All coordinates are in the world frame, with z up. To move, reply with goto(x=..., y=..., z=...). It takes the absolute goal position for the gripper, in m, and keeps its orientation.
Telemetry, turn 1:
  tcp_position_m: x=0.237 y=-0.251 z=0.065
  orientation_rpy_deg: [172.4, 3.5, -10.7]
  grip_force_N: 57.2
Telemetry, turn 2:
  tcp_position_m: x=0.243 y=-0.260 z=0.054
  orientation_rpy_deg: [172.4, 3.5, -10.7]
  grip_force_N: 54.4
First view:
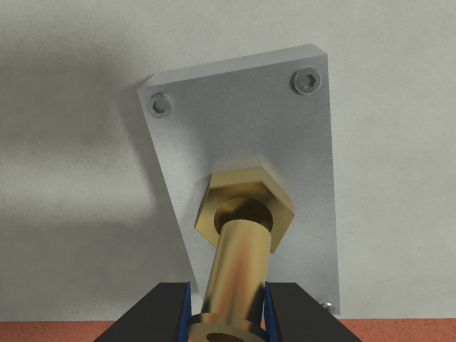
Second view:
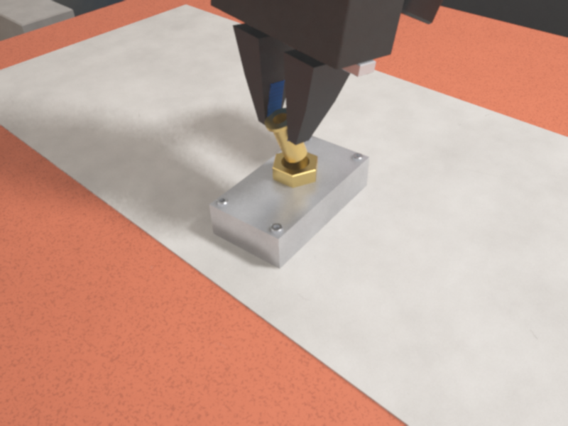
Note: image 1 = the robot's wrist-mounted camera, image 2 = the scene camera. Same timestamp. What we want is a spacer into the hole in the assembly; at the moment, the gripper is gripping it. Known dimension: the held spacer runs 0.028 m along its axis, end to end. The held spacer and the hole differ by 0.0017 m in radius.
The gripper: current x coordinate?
0.243 m
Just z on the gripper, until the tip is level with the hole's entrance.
goto(x=0.243, y=-0.260, z=0.048)
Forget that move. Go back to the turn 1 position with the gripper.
goto(x=0.237, y=-0.251, z=0.065)
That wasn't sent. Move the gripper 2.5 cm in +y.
goto(x=0.243, y=-0.235, z=0.054)
